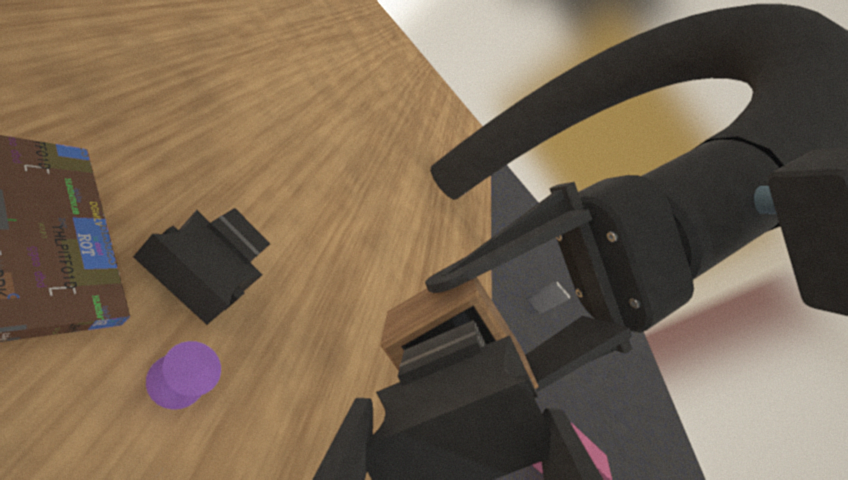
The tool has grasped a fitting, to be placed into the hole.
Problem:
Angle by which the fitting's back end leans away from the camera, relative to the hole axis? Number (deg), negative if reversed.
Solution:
-6
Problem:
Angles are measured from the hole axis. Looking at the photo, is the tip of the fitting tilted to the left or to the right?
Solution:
To the right.
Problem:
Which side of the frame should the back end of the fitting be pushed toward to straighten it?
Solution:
Right
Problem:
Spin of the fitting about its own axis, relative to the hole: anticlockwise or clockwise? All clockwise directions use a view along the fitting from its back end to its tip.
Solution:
clockwise
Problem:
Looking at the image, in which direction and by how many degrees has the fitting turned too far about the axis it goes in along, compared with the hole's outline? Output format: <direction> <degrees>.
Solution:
clockwise 6
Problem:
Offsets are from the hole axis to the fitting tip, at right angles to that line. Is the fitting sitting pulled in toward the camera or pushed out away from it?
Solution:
Pushed out away from the camera, 0.9 mm.
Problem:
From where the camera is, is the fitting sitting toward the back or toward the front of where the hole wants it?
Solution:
back
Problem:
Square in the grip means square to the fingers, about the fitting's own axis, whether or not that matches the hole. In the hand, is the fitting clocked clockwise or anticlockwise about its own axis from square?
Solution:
anticlockwise
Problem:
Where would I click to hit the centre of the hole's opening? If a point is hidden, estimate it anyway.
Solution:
x=458, y=358
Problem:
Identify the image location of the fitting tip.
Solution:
x=454, y=367
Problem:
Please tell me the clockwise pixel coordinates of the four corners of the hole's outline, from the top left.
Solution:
x=404, y=347, x=472, y=308, x=512, y=369, x=445, y=405
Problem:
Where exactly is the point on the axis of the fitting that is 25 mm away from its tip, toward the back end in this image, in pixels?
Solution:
x=455, y=400
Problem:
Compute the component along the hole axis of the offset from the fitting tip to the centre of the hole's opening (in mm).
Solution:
4.5
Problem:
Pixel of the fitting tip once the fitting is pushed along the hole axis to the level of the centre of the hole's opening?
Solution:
x=454, y=361
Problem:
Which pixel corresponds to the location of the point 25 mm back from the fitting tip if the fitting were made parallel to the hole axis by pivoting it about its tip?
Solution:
x=459, y=406
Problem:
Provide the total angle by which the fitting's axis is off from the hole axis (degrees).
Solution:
6
